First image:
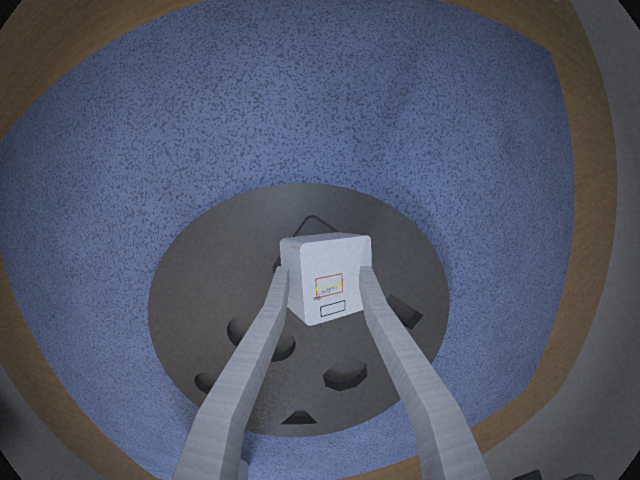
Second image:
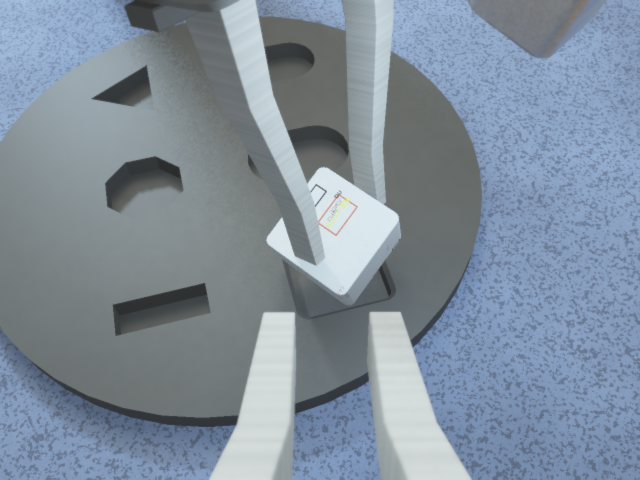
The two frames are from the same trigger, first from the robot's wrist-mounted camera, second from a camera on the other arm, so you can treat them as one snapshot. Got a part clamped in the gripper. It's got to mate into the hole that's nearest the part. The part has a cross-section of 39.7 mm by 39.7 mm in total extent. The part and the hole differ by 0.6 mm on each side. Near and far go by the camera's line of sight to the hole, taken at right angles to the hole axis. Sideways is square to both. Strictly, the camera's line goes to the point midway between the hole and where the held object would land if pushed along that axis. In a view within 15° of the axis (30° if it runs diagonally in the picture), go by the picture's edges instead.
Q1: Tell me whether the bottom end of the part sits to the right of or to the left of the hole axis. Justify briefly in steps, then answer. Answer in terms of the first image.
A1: Leading end at [314, 268], hole at [318, 261]
Gap along the axis ≈ 11.5 mm
Pushed straight in, it lands at [311, 262]
Its miss has a component of 6.7 px to the left
Scale that way ≈ 1.6 px/mm
Offset = 6.7 / 1.6 = 4.2 mm
So: left
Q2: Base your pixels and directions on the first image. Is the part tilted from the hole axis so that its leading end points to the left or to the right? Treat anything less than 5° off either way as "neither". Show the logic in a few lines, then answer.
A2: Leading end at [314, 268]
20 mm back along its center line: [332, 276]
If it were straight, that would be at [319, 282]
The difference has a component of 14.4 px to the right
At about 1.98 px/mm, that's 14.4 / 1.98 = 7.3 mm
Its tail end leans asin(7.3 / 20) = 21° that way, so its leading end points to the left
So: left
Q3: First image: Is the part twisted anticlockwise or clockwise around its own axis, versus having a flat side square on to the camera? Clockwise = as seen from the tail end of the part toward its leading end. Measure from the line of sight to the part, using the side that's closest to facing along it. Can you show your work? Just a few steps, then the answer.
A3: Across its leading end, its midline runs from [312, 234] to [316, 300]
Square to the camera, that would run from [327, 237] to [300, 300]
So it's rolled about 30° anticlockwise
So: anticlockwise
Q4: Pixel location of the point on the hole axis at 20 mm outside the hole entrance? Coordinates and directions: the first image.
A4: [323, 272]
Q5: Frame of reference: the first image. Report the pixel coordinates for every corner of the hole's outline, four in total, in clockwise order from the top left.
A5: [310, 215], [362, 251], [325, 301], [273, 270]
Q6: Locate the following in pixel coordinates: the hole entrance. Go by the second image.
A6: [335, 266]
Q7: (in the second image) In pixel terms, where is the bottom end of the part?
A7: [340, 245]
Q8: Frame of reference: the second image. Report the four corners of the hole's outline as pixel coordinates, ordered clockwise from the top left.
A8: [281, 241], [366, 221], [393, 294], [302, 317]
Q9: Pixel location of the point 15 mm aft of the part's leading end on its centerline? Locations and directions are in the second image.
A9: [335, 237]
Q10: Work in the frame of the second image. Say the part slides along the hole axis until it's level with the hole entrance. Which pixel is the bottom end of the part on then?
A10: [340, 259]
